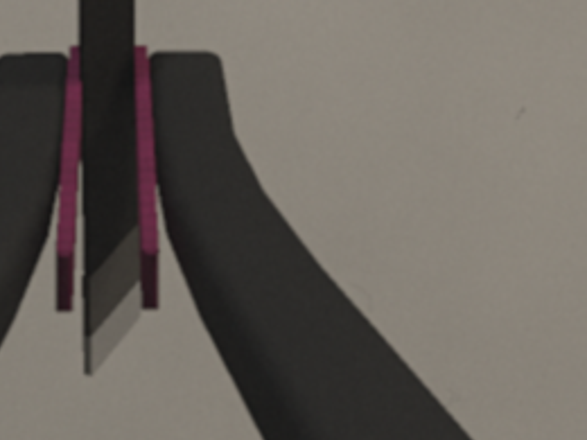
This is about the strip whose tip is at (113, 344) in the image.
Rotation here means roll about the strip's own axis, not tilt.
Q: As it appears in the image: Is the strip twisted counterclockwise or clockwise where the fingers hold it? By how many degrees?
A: 27 degrees clockwise
